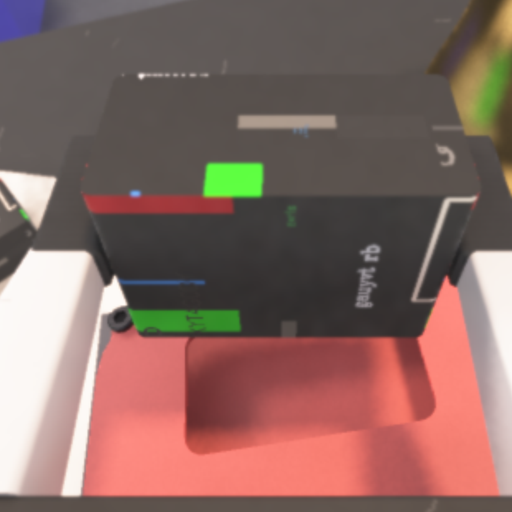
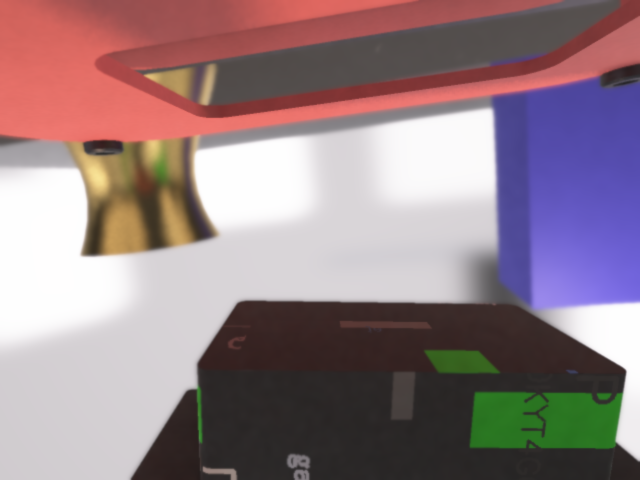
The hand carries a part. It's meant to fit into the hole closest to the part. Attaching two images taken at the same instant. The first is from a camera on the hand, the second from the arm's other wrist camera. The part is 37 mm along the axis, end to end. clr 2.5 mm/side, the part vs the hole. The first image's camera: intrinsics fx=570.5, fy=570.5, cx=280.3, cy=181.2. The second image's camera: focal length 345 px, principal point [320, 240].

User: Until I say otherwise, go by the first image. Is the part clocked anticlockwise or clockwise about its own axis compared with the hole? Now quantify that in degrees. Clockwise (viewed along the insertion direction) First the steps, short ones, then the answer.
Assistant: Across its leading end, its midline runs from [146, 278] to [415, 278]
Matched to the hole, that would run from [144, 290] to [412, 266]
So it's rolled about 6° clockwise
Final answer: 6° clockwise
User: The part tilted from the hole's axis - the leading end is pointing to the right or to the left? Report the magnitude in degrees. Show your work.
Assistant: Leading end at [280, 278]
30 mm back along its center line: [280, 166]
If it were straight, that would be at [253, 169]
The difference has a component of 27.3 px to the right
At about 6.9 px/mm, that's 27.3 / 6.9 = 4.0 mm
Its tail end leans asin(4.0 / 30) = 8° that way, so its leading end points to the left
Final answer: 8° left
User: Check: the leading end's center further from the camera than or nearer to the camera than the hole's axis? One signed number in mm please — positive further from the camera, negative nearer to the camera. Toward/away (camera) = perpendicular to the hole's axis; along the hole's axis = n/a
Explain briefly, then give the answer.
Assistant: The first image: leading end at [280, 278], hole at [302, 371]
The second image: leading end at [392, 328], hole at [371, 67]
Let g be the gap along the axis, d the offset away from the first image's camera, and s the offset to the right in the first image
s ≈ 0.3 mm
In the first image it looks 16.8 mm out along the axis: 0.4 g + 0.92 d = 16.8
In the second image it looks 34.2 mm out along the axis: 0.96 g + 0.3 d + 0.01 s = 34.2
Solving: g = 34.6 mm, d = 3.2 mm
Final answer: +3.2
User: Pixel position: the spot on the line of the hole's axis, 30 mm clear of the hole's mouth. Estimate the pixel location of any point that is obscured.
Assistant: [286, 306]
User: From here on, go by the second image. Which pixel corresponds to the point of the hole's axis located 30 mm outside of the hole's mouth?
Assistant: [392, 304]
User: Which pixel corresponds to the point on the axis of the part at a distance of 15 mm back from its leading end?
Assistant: [387, 422]
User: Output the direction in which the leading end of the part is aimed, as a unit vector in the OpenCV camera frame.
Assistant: [0.02, -0.99, -0.15]
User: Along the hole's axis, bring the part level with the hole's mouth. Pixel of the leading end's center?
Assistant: [370, 76]
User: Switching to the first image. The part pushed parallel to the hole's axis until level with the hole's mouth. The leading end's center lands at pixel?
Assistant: [300, 357]
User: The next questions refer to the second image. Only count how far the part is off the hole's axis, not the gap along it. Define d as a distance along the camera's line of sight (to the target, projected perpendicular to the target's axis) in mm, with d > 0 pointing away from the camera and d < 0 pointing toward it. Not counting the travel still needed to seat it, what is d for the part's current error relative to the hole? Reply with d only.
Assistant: 3.3
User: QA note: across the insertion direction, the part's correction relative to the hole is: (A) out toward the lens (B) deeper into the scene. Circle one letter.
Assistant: A
